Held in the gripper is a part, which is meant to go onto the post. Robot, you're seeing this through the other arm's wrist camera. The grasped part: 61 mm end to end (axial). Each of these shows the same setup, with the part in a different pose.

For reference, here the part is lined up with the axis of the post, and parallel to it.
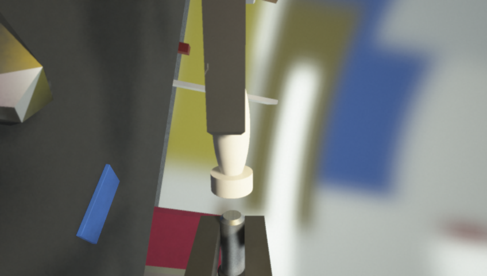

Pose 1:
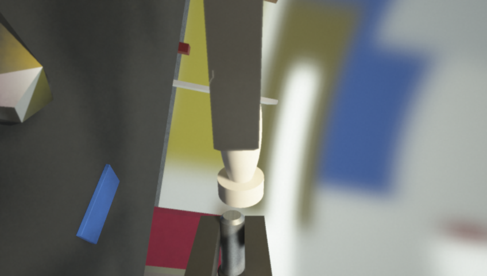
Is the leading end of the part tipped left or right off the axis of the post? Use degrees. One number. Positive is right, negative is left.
1

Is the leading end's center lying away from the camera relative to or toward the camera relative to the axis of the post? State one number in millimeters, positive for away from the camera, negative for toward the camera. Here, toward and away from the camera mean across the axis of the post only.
-11

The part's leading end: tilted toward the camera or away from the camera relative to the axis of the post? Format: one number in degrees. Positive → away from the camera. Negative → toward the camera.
12

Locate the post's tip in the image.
(232, 215)

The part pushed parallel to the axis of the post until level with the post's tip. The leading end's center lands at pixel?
(240, 225)

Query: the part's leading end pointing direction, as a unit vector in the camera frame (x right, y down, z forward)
[0.01, 0.89, 0.46]

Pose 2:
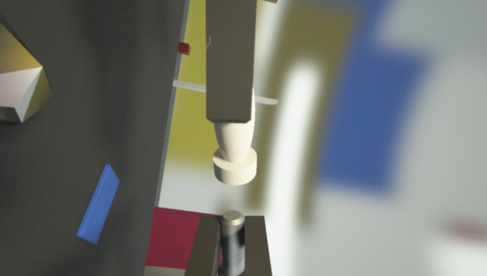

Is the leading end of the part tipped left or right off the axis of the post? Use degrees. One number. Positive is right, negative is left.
1

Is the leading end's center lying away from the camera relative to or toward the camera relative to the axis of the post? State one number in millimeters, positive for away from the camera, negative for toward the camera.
1

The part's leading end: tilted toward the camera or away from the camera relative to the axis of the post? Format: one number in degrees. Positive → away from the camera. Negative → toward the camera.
19

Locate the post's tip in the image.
(232, 215)

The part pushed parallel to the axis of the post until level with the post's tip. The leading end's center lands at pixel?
(235, 214)

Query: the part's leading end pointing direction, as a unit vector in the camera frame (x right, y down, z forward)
[0.00, 0.83, 0.56]

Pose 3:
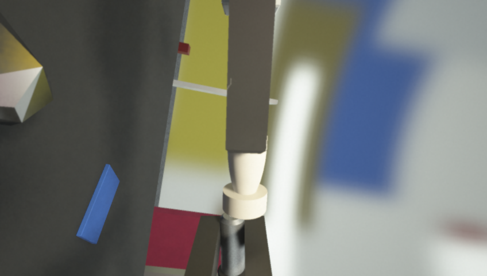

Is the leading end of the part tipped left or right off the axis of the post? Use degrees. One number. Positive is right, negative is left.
-2

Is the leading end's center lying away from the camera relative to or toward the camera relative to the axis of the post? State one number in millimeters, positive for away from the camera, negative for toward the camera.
-9

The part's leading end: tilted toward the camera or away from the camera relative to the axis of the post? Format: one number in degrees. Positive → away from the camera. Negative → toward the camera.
-2

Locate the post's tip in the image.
(232, 215)

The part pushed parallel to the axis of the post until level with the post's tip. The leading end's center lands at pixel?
(244, 224)

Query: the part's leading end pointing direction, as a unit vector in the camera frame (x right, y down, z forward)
[-0.04, 0.97, 0.23]

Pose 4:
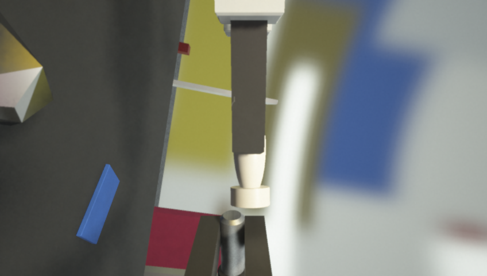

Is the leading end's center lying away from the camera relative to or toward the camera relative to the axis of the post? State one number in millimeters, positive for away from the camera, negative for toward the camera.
4

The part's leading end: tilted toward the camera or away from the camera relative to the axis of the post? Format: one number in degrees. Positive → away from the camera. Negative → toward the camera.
-21

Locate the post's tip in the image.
(232, 215)

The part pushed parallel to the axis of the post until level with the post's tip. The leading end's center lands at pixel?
(250, 210)

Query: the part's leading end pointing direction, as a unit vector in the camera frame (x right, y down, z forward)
[0.01, 1.00, -0.10]

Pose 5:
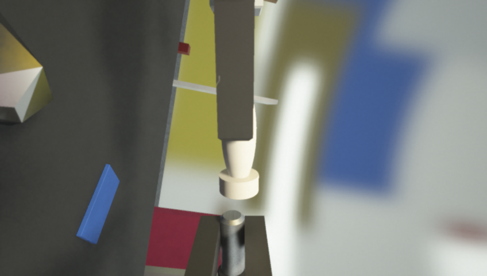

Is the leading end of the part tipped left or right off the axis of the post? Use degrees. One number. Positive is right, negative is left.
0

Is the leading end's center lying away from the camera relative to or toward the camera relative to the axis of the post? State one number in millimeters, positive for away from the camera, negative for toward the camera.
8

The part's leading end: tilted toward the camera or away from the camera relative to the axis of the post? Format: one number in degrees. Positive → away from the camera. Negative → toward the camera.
0

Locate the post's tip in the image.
(232, 215)

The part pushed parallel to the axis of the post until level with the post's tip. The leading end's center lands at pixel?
(238, 207)

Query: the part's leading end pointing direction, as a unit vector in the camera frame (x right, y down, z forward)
[0.00, 0.96, 0.26]

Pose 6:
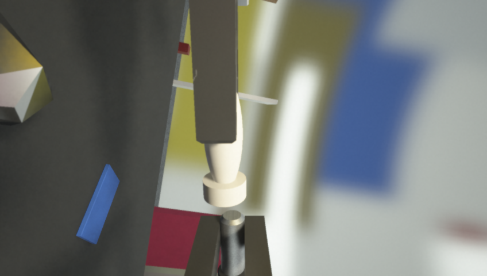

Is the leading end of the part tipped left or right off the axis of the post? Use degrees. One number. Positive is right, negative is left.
0

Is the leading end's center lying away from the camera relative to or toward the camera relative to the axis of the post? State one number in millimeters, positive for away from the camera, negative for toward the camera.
-3

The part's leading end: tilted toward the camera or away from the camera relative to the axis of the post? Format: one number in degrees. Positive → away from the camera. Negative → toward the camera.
3

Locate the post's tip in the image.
(232, 215)

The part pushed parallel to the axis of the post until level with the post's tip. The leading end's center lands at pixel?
(225, 218)

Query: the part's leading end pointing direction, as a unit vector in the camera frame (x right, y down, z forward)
[0.00, 0.95, 0.31]
